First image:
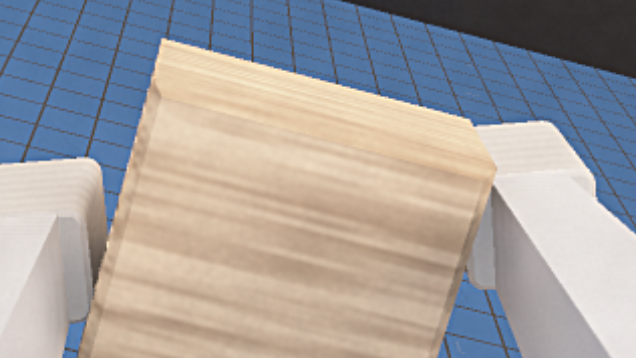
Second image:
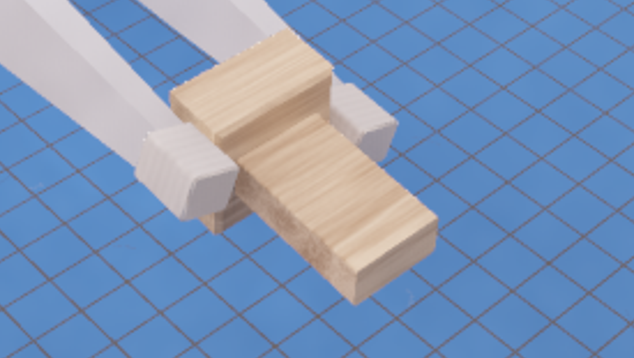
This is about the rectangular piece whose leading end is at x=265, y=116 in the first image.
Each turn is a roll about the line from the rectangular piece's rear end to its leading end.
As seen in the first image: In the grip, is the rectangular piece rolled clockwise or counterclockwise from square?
Clockwise
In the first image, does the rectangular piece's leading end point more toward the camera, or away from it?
Away
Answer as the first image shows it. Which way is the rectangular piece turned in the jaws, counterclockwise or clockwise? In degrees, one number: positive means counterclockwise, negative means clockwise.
-20
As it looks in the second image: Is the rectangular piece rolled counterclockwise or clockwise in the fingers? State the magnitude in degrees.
Counterclockwise, 20 degrees
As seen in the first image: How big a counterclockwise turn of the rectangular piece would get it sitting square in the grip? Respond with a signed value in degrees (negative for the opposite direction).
20
